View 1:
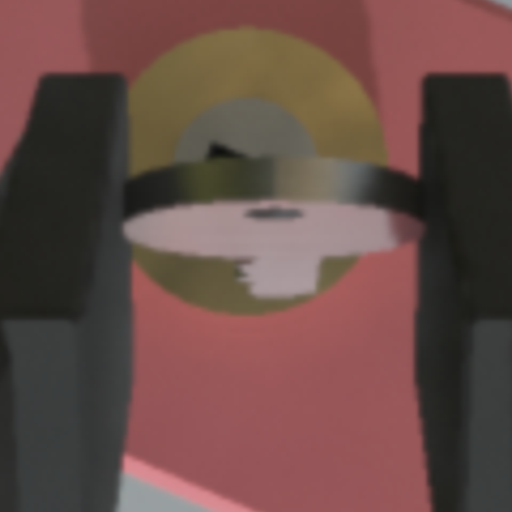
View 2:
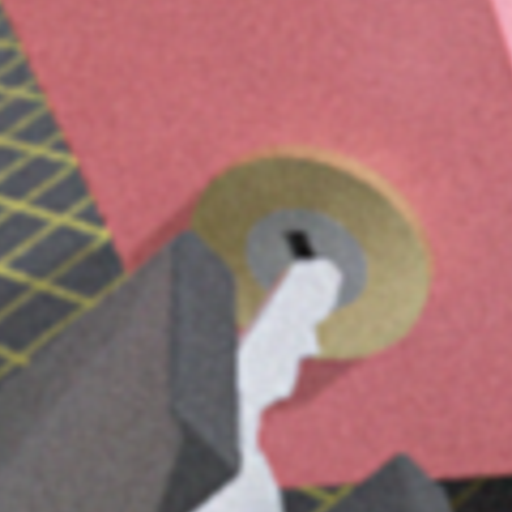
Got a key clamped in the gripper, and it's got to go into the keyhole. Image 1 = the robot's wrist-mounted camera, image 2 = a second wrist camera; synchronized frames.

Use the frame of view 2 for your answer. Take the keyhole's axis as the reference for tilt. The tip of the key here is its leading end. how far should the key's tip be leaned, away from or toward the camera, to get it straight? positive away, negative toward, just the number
+8.8°
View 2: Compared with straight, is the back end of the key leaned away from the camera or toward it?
Away from the camera
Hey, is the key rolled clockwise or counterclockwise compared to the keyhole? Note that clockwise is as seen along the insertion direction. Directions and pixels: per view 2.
counterclockwise
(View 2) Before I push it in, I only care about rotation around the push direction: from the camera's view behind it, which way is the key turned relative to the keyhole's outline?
Counterclockwise
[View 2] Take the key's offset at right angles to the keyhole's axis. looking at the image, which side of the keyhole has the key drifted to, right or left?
right
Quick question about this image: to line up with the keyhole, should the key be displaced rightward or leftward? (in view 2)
It should be displaced leftward.
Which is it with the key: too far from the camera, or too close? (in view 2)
Too close to the camera, 9.8 mm.
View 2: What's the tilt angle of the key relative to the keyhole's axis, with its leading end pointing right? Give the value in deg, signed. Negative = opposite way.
4.6
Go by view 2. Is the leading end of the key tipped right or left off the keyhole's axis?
right
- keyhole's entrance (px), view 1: (245, 170)
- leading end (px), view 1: (272, 286)
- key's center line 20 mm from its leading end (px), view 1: (273, 240)
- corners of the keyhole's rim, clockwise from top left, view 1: (212, 140), (290, 173), (279, 201), (200, 167)
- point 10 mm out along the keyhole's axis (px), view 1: (244, 165)
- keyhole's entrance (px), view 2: (306, 261)
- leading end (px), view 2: (327, 270)
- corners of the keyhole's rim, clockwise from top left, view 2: (282, 232), (305, 229), (330, 289), (307, 292)
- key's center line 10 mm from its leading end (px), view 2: (282, 344)
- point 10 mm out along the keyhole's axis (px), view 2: (276, 321)
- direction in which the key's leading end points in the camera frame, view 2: [0.44, -0.62, 0.65]
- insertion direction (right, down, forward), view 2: [0.33, -0.56, 0.76]
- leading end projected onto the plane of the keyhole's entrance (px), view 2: (360, 201)
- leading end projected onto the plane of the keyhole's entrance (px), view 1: (272, 284)
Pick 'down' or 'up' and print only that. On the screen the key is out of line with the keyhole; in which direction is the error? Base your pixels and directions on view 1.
down
